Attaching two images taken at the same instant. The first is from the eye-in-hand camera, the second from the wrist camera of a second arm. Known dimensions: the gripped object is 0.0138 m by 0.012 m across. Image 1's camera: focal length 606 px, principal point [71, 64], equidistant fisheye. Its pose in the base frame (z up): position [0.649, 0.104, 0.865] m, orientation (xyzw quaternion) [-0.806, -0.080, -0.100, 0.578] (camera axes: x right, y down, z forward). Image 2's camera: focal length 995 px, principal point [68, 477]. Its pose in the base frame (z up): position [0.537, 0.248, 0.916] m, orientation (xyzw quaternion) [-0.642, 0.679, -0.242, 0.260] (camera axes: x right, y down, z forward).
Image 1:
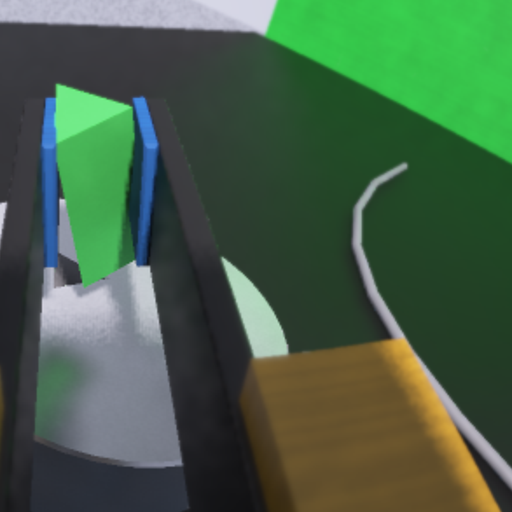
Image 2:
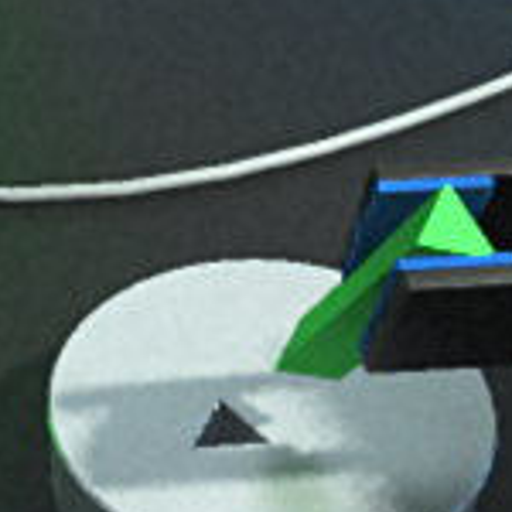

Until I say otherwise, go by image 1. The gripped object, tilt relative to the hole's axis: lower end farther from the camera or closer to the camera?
farther
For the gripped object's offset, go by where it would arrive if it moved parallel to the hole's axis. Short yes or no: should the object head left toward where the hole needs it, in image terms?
Yes
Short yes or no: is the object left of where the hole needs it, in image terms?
No
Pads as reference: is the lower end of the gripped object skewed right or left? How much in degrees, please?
right, 7 degrees
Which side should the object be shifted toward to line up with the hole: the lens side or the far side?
the far side
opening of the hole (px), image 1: [72, 271]
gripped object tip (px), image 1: [103, 258]
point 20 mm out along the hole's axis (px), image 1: [95, 202]
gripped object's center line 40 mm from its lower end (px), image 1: [82, 119]
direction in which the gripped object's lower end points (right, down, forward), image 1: [0.12, 0.78, 0.62]
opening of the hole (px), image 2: [227, 428]
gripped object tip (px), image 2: [304, 356]
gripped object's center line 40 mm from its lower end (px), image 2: [446, 235]
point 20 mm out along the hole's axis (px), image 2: [236, 349]
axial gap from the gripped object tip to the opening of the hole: 1.5 cm
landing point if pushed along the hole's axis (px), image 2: [294, 414]
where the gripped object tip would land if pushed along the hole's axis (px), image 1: [84, 310]
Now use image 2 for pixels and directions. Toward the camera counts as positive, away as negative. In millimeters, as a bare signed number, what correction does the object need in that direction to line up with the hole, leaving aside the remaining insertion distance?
6
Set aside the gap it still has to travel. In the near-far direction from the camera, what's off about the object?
It's too far from the camera.
